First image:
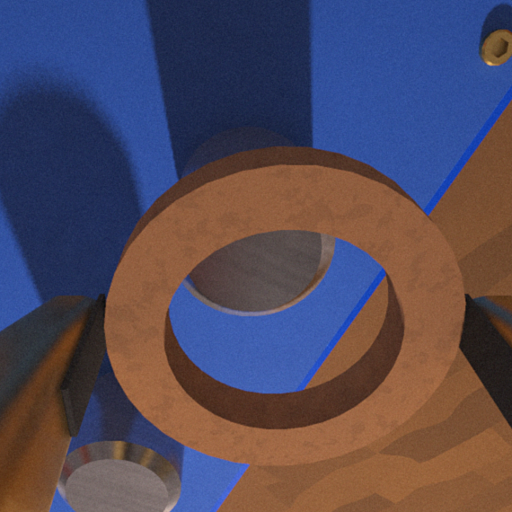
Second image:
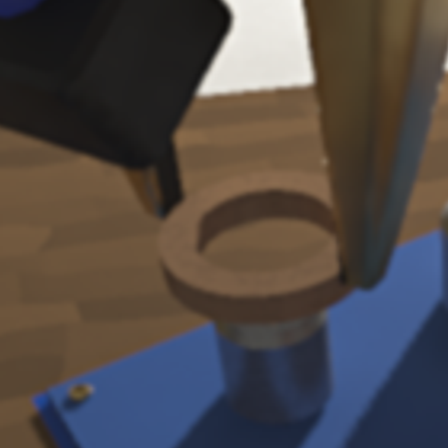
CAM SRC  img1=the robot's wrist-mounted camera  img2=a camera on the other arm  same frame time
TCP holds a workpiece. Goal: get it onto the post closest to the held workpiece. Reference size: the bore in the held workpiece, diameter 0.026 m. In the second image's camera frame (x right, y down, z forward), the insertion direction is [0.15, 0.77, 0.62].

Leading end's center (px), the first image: (278, 309)
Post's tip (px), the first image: (252, 252)
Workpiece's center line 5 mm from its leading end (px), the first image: (282, 332)
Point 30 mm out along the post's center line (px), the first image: (268, 422)
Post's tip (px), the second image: (268, 302)
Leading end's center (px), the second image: (268, 259)
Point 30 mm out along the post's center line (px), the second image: (251, 163)
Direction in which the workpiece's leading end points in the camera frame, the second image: [0.15, 0.77, 0.62]
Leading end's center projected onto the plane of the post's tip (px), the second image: (271, 284)
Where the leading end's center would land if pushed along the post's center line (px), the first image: (274, 285)
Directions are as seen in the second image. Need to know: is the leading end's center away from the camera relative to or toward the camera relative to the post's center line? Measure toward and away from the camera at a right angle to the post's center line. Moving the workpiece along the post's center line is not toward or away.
Away
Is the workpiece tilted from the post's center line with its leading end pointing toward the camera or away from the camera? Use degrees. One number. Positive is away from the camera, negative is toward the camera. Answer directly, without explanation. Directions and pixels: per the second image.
0
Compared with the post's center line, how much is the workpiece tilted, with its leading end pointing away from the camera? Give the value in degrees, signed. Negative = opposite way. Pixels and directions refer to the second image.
0
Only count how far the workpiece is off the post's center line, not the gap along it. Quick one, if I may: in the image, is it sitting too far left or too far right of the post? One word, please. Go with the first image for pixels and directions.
right
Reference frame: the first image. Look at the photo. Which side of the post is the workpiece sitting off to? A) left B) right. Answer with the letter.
B
